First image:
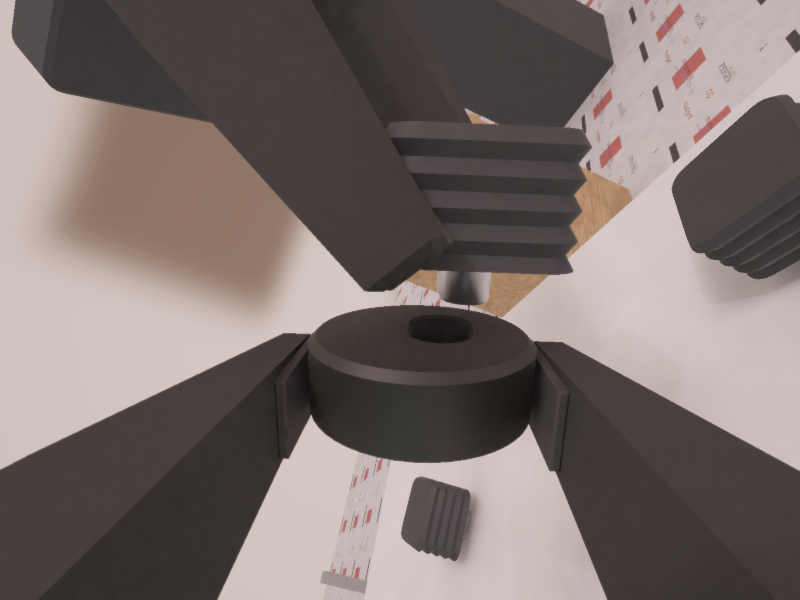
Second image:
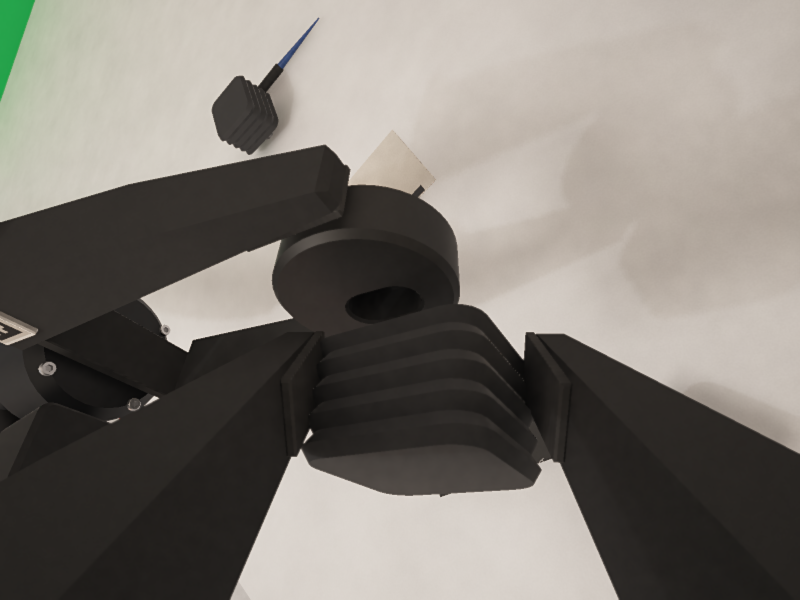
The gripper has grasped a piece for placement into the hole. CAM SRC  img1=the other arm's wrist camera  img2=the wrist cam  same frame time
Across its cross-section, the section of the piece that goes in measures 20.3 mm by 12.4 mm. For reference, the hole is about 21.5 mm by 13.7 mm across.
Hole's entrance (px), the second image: (384, 306)

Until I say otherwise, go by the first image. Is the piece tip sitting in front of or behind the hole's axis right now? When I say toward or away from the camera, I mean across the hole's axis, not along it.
Behind

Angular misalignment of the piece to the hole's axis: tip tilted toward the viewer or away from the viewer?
Away

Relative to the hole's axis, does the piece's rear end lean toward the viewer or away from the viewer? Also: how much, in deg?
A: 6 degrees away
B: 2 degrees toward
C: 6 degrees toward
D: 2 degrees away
B
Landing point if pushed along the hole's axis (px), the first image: (460, 316)
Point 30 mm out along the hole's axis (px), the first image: (445, 199)
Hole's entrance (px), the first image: (440, 327)
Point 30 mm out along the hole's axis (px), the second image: (377, 407)

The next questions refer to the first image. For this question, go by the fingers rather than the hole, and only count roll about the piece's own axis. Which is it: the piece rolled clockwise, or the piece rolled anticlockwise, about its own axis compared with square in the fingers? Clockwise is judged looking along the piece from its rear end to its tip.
Anticlockwise
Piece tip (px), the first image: (461, 294)
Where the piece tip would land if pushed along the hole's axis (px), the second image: (427, 307)
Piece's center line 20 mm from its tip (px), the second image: (425, 393)

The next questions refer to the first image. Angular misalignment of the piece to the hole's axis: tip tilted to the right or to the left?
Left

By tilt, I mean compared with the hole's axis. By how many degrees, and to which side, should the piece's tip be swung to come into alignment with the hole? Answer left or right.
2 degrees, right

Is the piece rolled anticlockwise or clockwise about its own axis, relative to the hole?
Anticlockwise

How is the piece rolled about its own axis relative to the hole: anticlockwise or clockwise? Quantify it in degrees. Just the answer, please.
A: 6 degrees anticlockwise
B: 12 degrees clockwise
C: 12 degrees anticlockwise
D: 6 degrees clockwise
A
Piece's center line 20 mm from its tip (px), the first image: (467, 217)
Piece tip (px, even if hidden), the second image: (427, 324)
